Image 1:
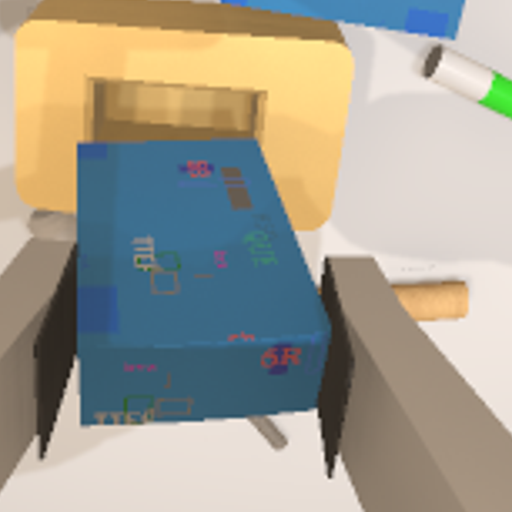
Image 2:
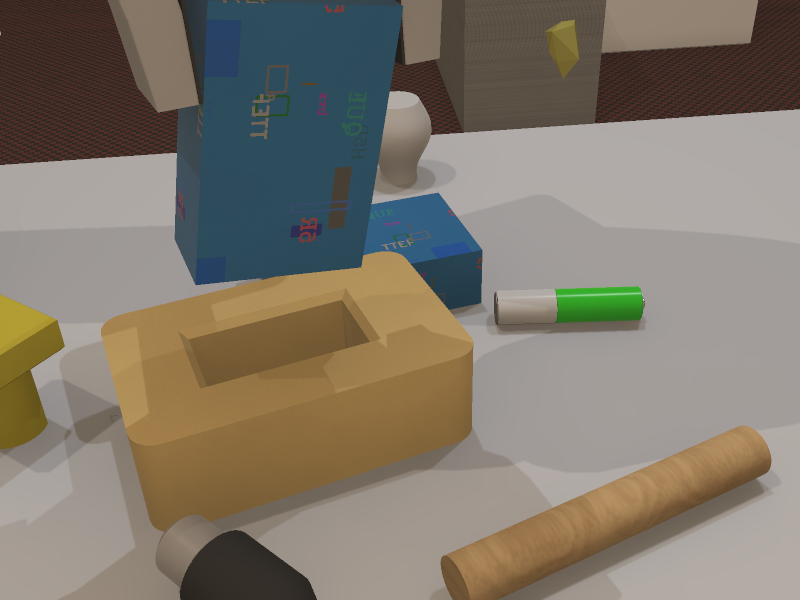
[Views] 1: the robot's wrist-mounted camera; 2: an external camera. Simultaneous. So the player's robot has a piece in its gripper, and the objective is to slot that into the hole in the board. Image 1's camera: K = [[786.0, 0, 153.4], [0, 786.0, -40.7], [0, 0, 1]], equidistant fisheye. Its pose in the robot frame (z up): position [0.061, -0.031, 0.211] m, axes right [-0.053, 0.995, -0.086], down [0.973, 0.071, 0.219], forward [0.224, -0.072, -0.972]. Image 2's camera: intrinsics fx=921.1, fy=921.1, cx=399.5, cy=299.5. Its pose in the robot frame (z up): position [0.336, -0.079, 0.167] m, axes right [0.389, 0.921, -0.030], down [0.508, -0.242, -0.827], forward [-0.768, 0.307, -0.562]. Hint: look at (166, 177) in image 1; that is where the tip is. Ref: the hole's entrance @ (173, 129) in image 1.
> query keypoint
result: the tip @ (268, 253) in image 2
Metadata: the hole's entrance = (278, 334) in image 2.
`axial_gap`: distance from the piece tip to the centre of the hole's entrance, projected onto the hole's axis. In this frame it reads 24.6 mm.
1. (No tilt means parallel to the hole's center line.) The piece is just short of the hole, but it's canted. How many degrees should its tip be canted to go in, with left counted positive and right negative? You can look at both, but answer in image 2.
-11°
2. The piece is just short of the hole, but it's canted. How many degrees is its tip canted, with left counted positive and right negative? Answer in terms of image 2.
+11°
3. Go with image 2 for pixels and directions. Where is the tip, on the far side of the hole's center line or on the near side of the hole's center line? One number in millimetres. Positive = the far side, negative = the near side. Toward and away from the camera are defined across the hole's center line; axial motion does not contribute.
-0.7
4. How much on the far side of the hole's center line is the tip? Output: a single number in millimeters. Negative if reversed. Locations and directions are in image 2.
-0.7
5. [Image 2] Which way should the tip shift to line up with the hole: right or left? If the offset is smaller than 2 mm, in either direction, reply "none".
none
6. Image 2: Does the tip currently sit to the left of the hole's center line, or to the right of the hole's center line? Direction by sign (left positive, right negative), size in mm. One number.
-0.2
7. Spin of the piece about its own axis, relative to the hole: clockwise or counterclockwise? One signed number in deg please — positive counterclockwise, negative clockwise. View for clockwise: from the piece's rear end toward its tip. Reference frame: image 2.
2
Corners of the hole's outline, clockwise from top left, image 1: (92, 84), (259, 97), (250, 172), (90, 159)
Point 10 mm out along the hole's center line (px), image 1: (170, 146)
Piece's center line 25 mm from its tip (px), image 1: (178, 244)
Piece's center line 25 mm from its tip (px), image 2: (277, 159)
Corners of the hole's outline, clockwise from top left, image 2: (187, 333), (341, 293), (370, 336), (206, 381)
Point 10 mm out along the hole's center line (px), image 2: (273, 302)
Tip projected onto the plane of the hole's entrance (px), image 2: (279, 336)
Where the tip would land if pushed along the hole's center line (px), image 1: (173, 132)
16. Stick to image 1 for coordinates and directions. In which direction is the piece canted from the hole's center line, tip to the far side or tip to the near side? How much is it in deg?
3° to the near side
